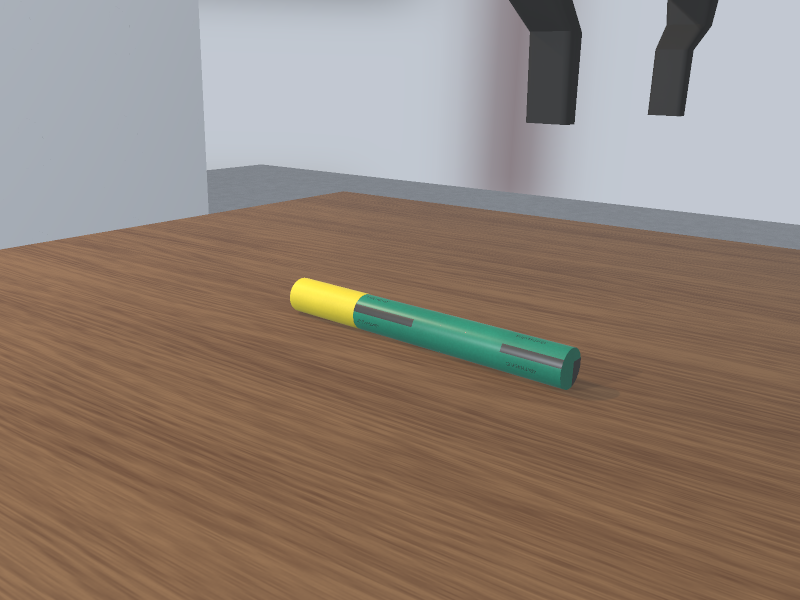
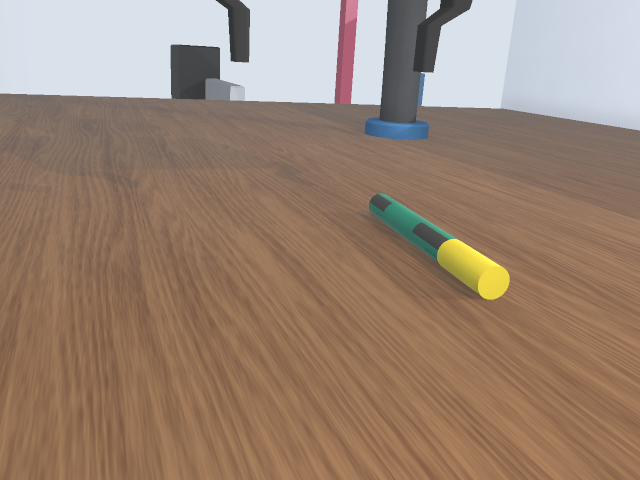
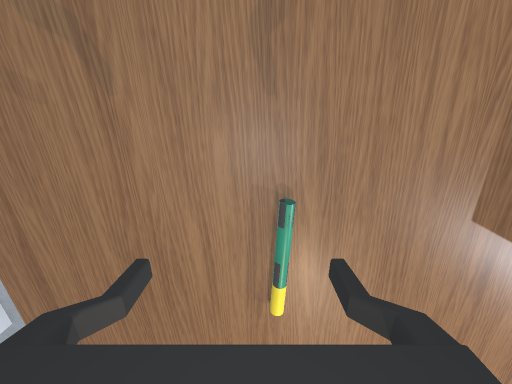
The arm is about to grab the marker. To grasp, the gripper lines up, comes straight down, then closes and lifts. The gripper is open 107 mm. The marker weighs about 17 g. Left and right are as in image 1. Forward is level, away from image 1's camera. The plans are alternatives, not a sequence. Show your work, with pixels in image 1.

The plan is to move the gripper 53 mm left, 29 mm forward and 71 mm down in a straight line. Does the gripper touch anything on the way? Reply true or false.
Path of the gripper's tip: (617, 118) to (461, 277)
Height above the table: 95 mm to 24 mm
Nothing is in the way.
Answer: false

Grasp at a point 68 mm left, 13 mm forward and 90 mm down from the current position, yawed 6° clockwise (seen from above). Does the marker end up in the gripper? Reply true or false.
Open fingertips: (334, 359) and (500, 304)
Their height above the table: 6 mm
Way in: clear.
The fingers overlap it by 11 mm from their tips.
Width at the pads: 15 mm
Once gripped, the pads press on it head-on.
Weight: about 17 g
Center of mass: (417, 326), 0 mm horizontally from the middle of where it's gripped
The pads can hold that.
Answer: true
